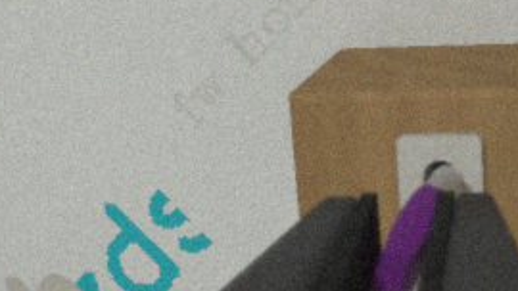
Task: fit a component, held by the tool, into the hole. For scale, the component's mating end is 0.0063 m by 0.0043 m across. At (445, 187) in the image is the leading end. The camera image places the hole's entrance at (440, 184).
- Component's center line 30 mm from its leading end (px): (393, 273)
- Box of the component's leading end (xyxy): [427, 165, 464, 209]
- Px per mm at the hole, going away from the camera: 7.0
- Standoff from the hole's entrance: 4 mm
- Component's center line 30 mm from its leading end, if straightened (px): (420, 271)
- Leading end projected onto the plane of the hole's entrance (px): (448, 179)

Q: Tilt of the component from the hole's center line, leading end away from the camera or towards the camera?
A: Towards

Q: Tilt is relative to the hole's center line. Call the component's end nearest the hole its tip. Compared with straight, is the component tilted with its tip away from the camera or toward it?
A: It's tilted with its tip toward the camera.

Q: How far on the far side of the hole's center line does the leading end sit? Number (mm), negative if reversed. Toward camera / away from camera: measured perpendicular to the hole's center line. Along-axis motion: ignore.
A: -1

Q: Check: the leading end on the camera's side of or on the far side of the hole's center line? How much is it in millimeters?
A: Camera's side, 1 mm

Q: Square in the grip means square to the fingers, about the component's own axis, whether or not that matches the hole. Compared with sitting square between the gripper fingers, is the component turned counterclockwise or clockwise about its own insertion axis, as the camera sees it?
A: Clockwise

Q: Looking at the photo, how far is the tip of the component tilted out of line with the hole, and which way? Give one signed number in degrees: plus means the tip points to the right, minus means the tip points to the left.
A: 5°

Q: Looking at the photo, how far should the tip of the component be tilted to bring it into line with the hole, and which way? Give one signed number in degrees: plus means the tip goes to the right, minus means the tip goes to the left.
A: -5°

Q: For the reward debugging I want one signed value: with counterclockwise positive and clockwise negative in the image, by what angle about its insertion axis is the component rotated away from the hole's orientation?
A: -21°

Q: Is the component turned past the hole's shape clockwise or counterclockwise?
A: clockwise
